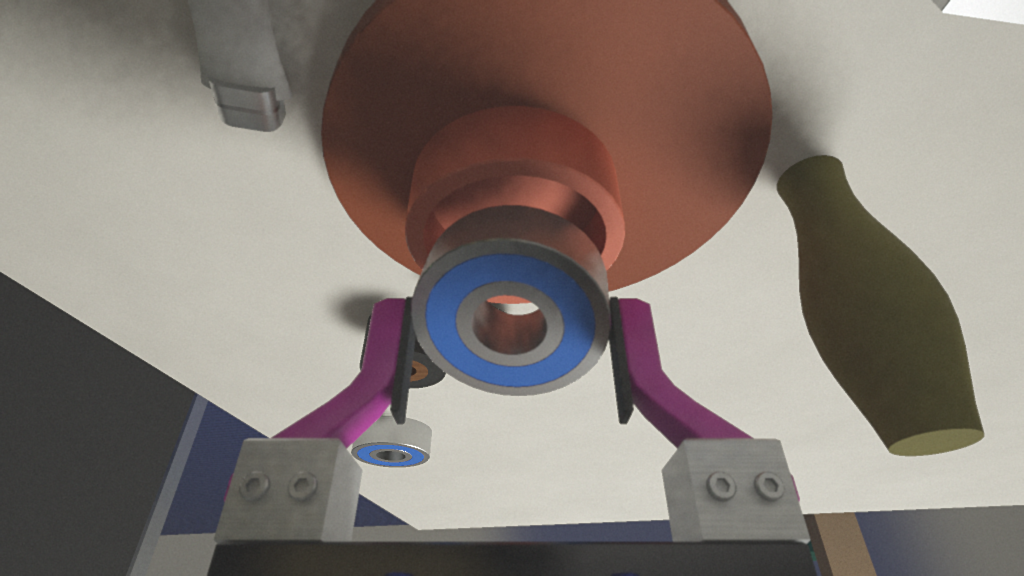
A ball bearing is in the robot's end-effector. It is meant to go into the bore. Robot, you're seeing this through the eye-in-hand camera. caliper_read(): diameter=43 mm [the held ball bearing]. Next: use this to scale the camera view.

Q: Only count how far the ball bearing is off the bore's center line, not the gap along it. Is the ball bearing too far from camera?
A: Yes

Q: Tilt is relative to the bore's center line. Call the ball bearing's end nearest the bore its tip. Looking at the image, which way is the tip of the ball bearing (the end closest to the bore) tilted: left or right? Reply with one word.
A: right

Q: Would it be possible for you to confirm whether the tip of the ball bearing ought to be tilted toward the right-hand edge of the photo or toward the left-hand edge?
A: It ought to be tilted toward the left-hand edge.

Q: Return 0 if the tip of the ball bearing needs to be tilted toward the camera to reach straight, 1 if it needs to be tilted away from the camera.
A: 0

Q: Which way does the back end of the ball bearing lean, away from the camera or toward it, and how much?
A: Toward the camera, 19.3 degrees.

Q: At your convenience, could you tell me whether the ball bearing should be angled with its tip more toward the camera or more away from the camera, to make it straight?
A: Toward
